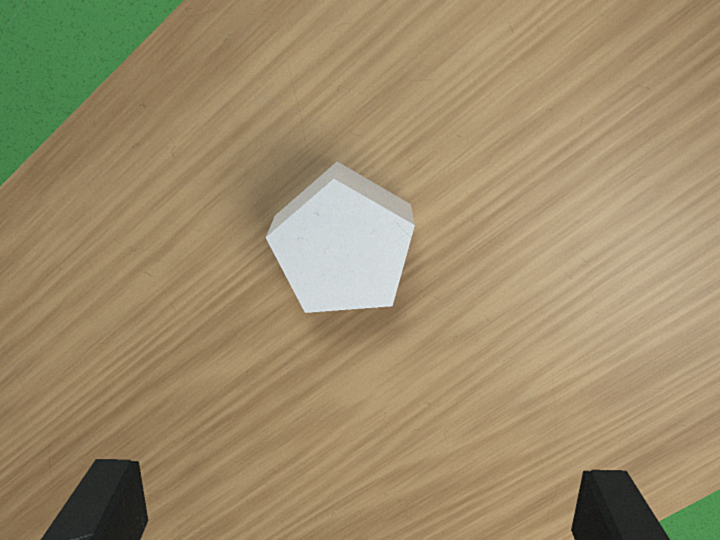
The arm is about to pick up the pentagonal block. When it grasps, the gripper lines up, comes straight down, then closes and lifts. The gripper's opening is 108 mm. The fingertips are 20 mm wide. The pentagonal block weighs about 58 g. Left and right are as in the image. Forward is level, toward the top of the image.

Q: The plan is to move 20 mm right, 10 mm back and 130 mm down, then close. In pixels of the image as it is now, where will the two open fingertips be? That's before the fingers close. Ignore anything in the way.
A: [287, 295] and [530, 300]

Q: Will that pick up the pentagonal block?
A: No.
